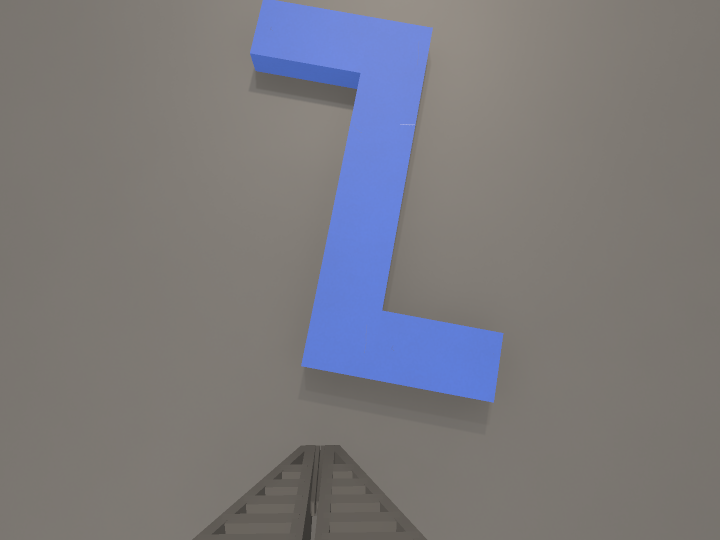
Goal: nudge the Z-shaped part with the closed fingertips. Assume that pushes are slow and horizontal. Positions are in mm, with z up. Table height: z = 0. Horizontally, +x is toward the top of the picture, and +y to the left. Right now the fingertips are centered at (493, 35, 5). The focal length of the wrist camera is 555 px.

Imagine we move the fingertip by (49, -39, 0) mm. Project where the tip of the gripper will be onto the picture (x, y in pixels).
(446, 289)

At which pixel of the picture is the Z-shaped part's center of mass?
(370, 192)

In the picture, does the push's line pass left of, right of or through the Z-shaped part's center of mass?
Right of it

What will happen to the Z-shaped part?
It slides, and turns counterclockwise by about 20° (seen from above).
